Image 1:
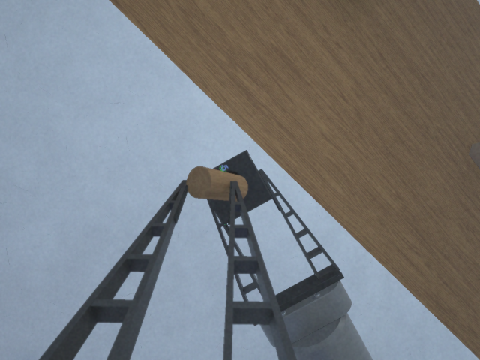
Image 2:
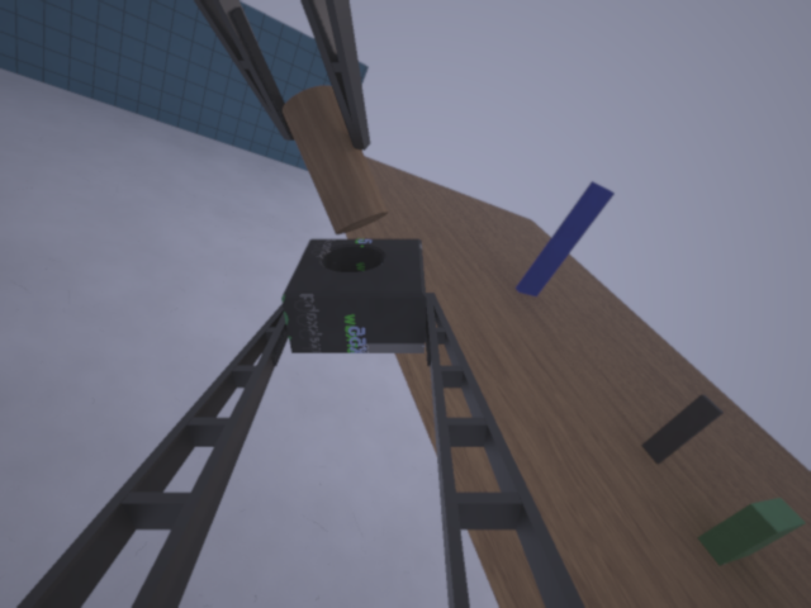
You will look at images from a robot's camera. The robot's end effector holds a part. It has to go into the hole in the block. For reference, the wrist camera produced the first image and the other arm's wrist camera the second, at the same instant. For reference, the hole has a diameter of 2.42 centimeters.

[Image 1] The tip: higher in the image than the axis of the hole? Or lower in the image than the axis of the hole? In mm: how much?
lower, 1 mm

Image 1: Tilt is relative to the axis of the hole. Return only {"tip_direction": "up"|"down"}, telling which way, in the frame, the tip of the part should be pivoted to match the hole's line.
{"tip_direction": "up"}

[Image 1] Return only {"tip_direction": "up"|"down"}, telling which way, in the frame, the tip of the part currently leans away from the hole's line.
{"tip_direction": "down"}

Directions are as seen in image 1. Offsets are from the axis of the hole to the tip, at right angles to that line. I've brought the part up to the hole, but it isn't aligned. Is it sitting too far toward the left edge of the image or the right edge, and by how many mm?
The right edge, 6 mm

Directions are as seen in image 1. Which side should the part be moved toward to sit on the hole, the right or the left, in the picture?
left

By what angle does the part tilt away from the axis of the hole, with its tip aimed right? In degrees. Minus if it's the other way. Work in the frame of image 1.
33

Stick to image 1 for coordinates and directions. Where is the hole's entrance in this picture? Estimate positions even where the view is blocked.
(229, 185)

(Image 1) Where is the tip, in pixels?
(236, 188)

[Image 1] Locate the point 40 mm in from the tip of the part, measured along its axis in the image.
(204, 183)

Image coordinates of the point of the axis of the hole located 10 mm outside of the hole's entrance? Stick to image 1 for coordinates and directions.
(229, 186)

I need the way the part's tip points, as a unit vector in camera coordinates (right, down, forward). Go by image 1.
[0.52, 0.11, 0.84]

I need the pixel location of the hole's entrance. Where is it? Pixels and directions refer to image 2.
(352, 257)

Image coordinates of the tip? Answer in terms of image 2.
(361, 223)

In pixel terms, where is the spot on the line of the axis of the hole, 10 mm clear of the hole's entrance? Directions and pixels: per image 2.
(351, 233)

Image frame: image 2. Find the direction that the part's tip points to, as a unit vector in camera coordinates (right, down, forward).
[0.39, 0.92, 0.09]

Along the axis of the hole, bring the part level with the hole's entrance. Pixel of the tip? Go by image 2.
(364, 261)

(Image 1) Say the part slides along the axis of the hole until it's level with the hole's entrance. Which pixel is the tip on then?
(236, 186)

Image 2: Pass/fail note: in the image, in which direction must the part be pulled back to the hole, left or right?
Left

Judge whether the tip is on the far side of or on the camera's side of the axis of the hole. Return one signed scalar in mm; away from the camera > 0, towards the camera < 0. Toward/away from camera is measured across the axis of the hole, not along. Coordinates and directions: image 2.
-4

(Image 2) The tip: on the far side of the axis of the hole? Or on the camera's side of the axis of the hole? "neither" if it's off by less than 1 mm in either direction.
camera's side
